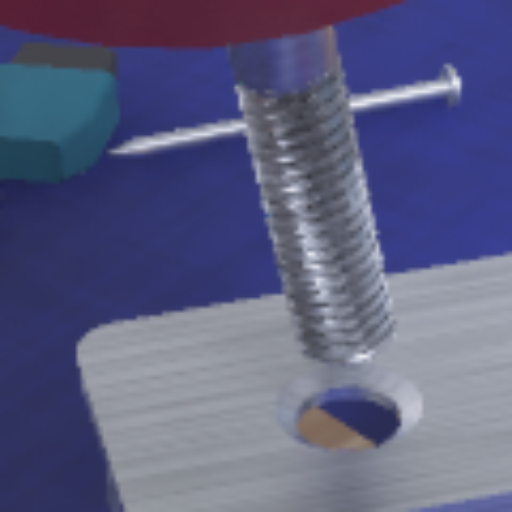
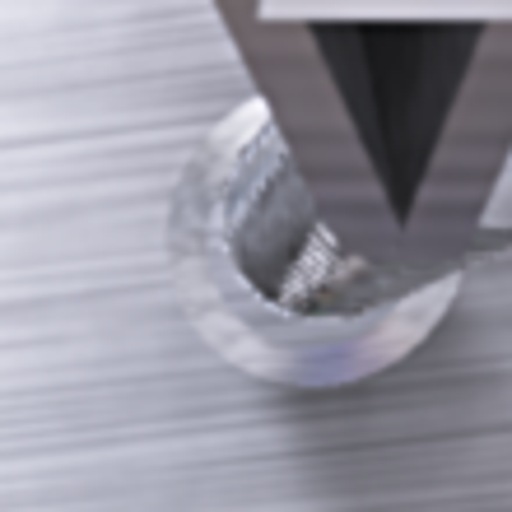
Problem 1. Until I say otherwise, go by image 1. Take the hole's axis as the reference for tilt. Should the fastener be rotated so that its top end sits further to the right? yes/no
yes
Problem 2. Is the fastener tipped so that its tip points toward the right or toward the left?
Its tip points toward the right.
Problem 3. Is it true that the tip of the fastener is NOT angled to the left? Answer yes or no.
yes
